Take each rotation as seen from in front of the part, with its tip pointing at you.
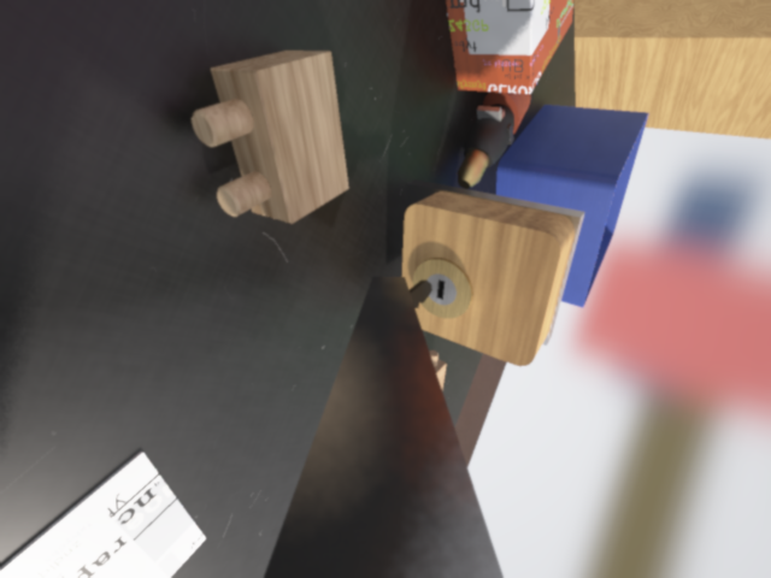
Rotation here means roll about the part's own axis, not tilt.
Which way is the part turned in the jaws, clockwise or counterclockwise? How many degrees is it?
13° clockwise
